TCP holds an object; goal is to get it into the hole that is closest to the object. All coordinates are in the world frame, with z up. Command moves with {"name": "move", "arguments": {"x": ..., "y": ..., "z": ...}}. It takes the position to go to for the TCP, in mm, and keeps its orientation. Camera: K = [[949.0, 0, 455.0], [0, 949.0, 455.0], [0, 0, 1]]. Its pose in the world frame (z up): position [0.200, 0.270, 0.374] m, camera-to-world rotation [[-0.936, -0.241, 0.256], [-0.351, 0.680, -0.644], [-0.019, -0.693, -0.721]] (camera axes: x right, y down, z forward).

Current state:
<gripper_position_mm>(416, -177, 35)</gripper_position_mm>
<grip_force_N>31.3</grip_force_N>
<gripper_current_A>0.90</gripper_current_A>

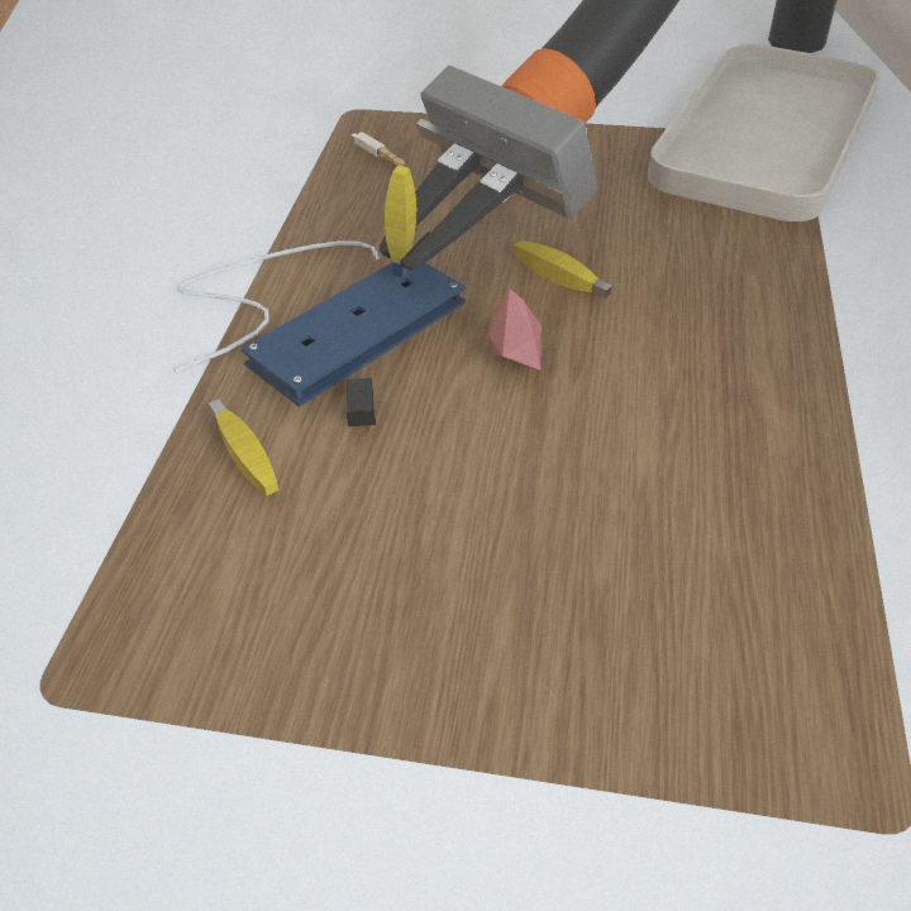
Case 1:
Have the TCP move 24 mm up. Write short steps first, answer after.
Now at (416, -177, 35)
Move by (0, 0, 24)
x: 416 + 0 = 416
y: -177 + 0 = -177
z: 35 + 24 = 59
Final answer: {"name": "move", "arguments": {"x": 416, "y": -177, "z": 59}}
